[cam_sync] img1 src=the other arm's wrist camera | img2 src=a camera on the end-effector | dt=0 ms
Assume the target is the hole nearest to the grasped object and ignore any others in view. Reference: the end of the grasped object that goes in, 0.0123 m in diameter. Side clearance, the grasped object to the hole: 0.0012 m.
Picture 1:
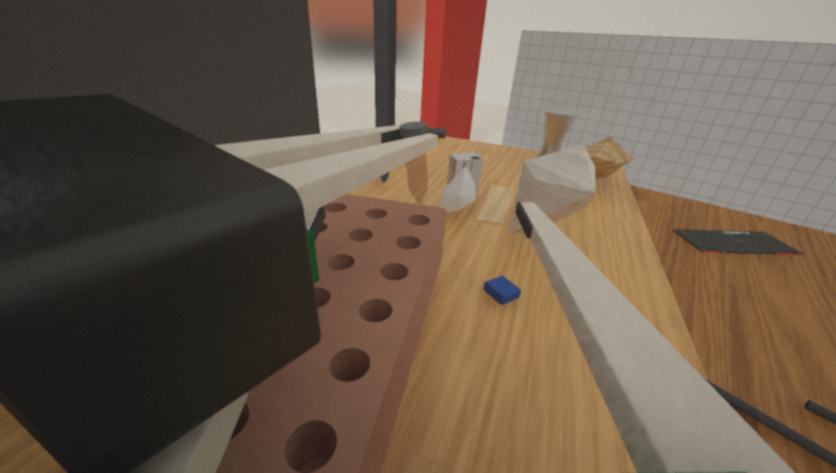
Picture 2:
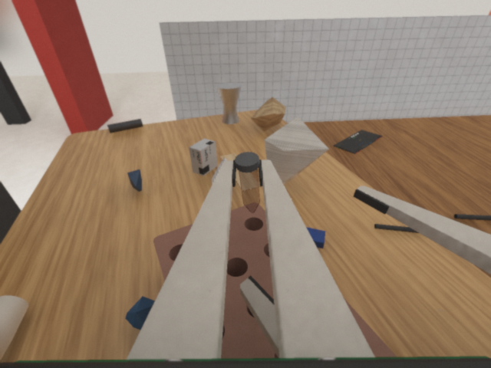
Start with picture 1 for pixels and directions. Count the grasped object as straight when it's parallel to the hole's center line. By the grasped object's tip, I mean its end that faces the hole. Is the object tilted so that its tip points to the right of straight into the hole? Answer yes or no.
yes
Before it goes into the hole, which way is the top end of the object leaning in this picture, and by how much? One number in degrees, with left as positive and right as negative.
7°
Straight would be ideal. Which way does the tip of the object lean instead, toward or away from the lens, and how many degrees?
Away from the lens, 2°
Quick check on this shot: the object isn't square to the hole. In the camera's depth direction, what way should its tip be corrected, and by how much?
Toward the camera, 2°
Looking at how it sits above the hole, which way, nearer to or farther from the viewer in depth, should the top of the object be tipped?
Away from the viewer
